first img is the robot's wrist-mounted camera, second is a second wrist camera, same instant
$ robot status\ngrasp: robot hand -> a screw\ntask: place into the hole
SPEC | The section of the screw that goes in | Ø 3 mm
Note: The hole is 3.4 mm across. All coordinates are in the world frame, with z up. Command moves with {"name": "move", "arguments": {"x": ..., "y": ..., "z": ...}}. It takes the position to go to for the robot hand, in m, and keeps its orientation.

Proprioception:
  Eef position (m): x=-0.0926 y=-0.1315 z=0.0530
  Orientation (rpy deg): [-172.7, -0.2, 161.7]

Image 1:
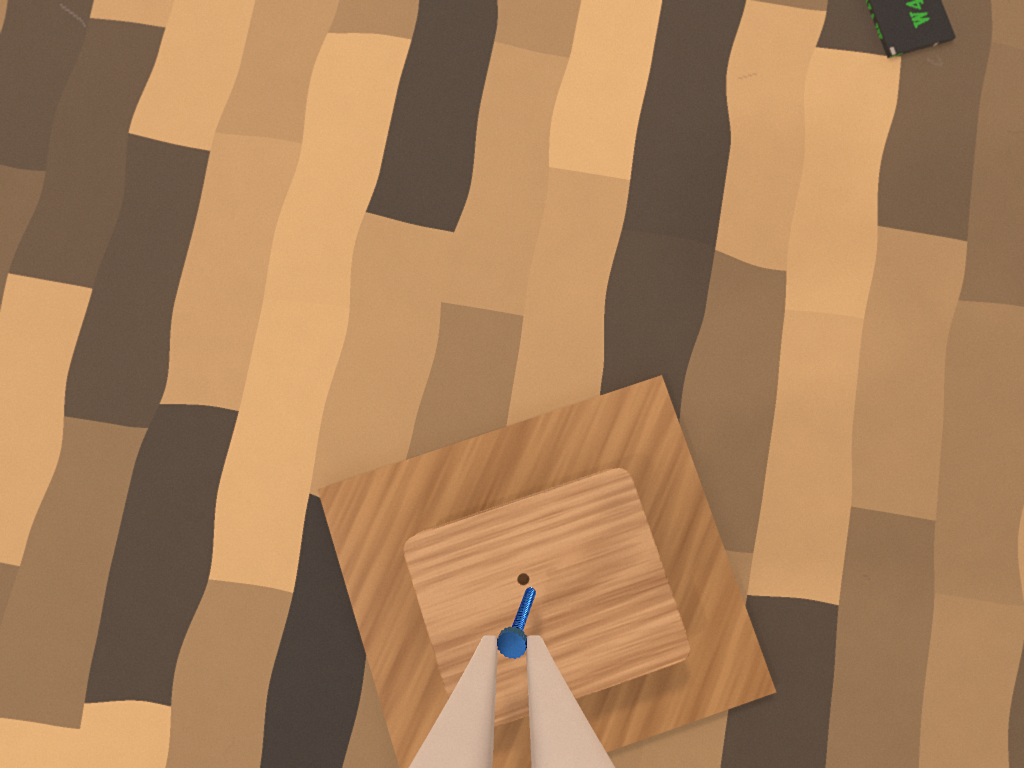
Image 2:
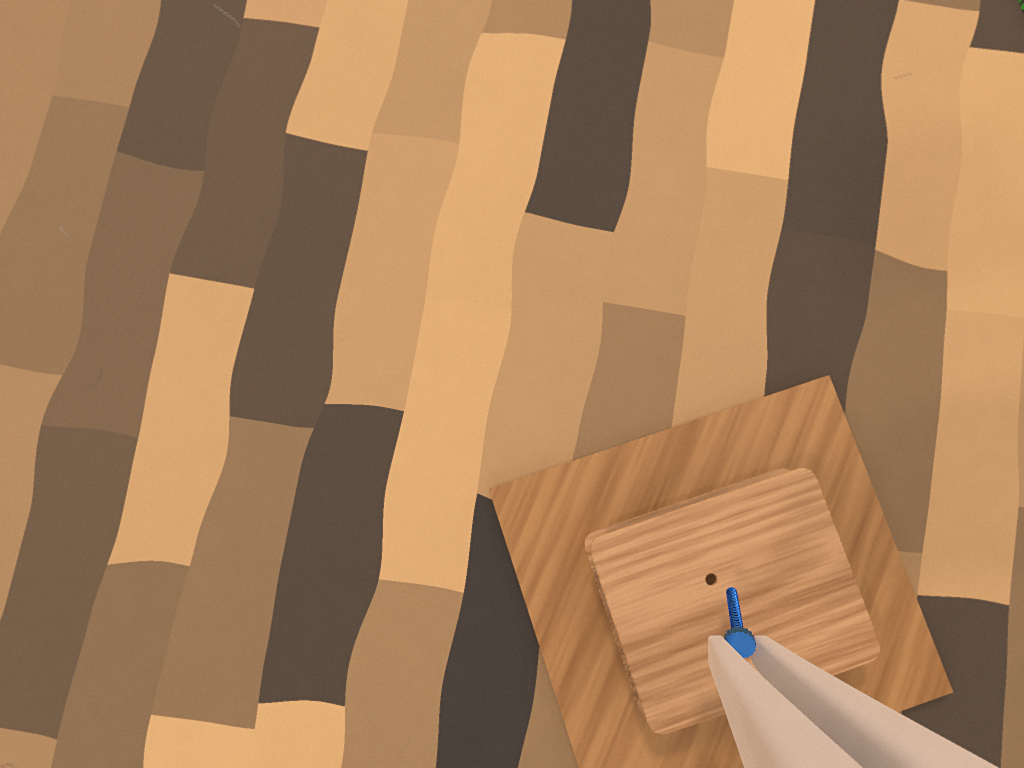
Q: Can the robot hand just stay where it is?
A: {"name": "move", "arguments": {"x": -0.0926, "y": -0.1315, "z": 0.0530}}
